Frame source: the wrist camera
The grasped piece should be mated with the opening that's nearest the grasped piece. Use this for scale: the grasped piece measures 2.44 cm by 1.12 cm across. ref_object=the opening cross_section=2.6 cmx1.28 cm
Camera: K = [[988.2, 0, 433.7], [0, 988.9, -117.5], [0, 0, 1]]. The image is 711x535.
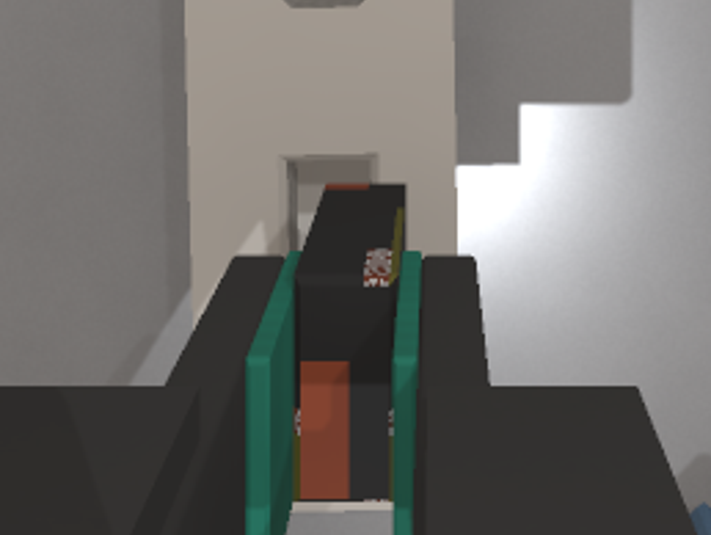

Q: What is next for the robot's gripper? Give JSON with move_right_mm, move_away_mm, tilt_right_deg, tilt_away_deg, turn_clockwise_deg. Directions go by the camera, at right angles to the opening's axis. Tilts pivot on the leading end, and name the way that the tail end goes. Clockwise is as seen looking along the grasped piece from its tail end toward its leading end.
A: {"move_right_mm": -5.8, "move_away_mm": 2.4, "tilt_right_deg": 1, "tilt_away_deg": 1, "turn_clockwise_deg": -1}
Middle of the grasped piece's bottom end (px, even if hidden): (366, 268)
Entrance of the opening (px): (330, 248)
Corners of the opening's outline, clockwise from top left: (285, 163), (370, 161), (374, 331), (289, 334)
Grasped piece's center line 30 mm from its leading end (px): (348, 374)
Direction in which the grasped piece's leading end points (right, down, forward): [0.00, 0.00, 1.00]
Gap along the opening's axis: 10.6 mm
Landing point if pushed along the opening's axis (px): (370, 239)
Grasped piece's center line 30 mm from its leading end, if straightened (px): (351, 380)
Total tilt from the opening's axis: 2 deg
